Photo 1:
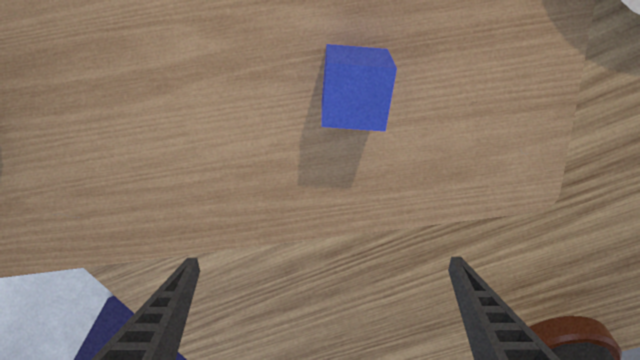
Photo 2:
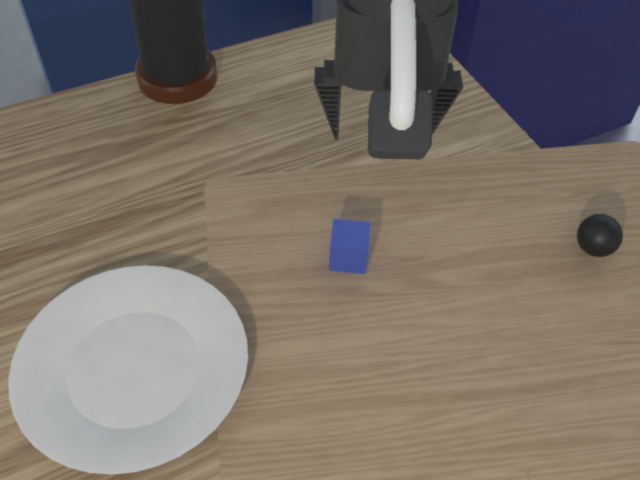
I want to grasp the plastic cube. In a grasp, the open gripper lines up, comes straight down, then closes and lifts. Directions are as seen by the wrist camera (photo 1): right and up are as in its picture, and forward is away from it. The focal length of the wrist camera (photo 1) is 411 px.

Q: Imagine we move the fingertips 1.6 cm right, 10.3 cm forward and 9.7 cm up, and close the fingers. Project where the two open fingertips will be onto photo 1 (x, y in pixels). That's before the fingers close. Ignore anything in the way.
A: (289, 33) and (417, 32)

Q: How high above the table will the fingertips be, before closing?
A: 1.2 cm

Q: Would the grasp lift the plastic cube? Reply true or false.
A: false
